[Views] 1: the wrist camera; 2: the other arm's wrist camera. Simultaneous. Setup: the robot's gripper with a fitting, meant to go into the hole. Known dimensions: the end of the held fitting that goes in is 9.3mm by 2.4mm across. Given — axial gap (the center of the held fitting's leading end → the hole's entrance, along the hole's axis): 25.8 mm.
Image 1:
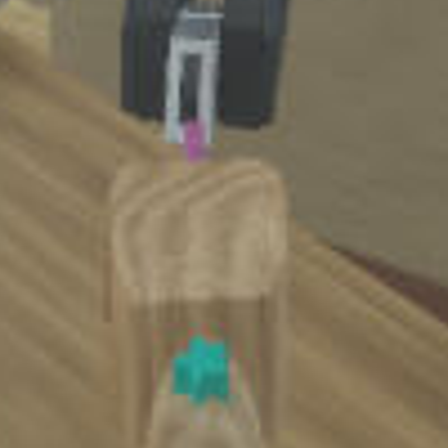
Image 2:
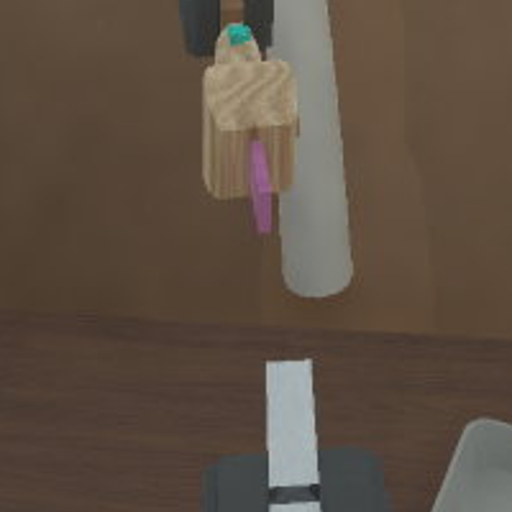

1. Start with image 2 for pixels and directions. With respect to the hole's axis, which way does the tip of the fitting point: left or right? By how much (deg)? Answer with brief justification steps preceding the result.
Tip at (265, 212)
50 mm back along its center line: (235, 50)
If it were straight, that would be at (259, 1)
The difference has a component of 26.2 px left
At about 3.92 px/mm, that's 26.2 / 3.92 = 6.7 mm
Its tail end leans asin(6.7 / 50) = 8° that way, so its tip points right
So: right, 8°

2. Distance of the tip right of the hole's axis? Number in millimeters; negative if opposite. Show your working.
Tip at (265, 212), hole at (288, 383)
Gap along the axis ≈ 25.8 mm
Pushed straight in, it lands at (269, 385)
Its miss has a component of 18.9 px left
Scale that way ≈ 6.28 px/mm
Offset = 18.9 / 6.28 = 3.0 mm
So: -3.0

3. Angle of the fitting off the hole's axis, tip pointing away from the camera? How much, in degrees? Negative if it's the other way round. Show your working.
Tip at (265, 212)
50 mm back along its center line: (235, 50)
If it were straight, that would be at (259, 1)
The difference has a component of 39.4 px away from the camera
At about 2.79 px/mm, that's 39.4 / 2.79 = 14.1 mm
Its tail end leans asin(14.1 / 50) = 16° that way, so its tip points toward the camera
So: -16
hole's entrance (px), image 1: (189, 90)
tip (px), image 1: (193, 154)
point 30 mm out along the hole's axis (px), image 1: (167, 163)
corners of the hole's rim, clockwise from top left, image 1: (182, 53), (201, 55), (197, 128), (178, 126)
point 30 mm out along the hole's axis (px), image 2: (279, 188)
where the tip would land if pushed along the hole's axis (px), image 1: (209, 92)

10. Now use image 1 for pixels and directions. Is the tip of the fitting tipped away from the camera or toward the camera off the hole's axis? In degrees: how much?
toward, 14°
